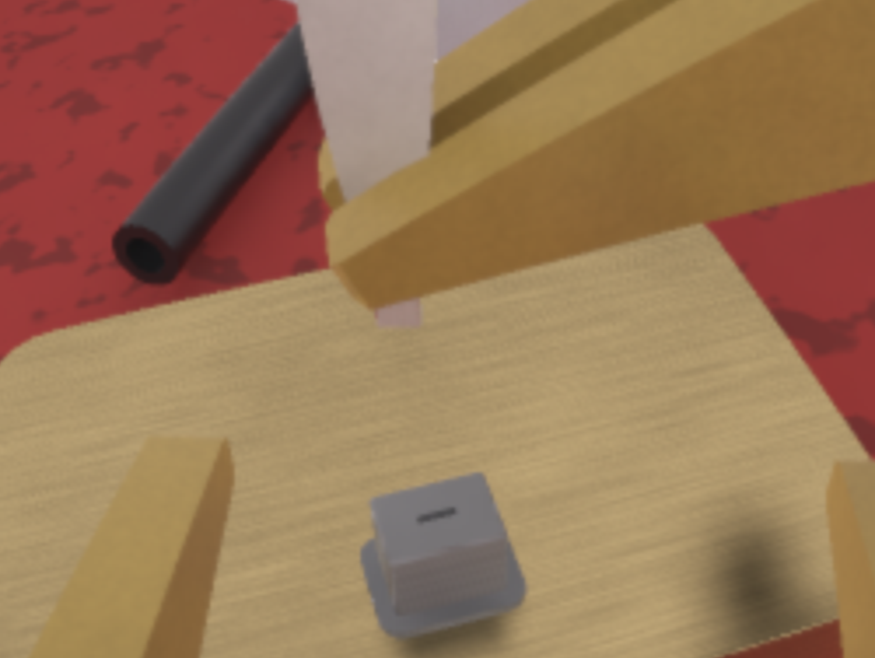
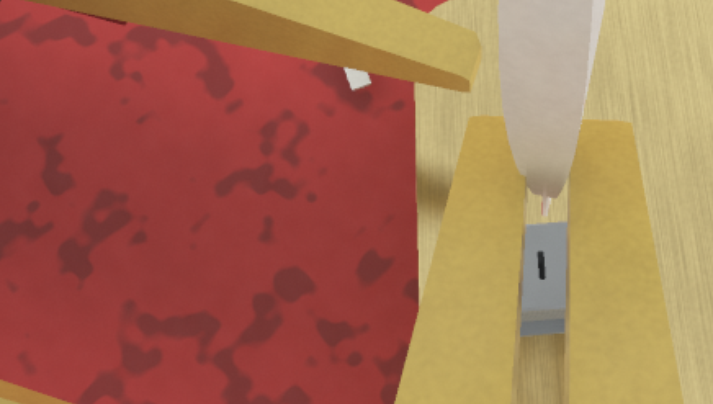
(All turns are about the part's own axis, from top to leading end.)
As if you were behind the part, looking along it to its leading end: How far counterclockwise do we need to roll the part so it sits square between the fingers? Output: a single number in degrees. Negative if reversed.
10
